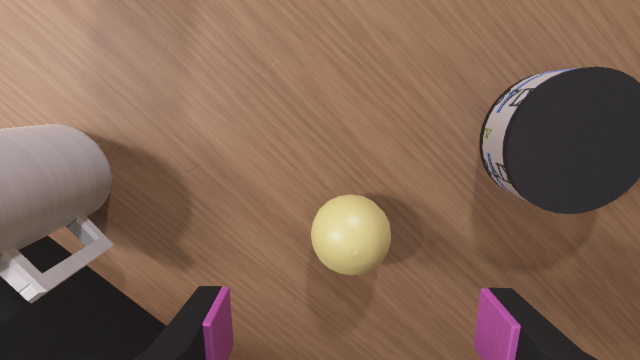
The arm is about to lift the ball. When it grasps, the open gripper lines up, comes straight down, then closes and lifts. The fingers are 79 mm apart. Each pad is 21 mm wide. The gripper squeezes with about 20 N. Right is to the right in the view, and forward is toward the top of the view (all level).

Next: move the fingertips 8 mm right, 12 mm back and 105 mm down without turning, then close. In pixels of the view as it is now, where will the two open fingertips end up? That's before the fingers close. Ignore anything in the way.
(289, 228) and (413, 228)

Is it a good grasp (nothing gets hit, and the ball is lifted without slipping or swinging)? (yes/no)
yes

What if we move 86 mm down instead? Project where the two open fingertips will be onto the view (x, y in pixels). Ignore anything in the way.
(271, 221) and (408, 221)

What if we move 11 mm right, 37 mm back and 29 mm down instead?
(280, 349) and (462, 350)
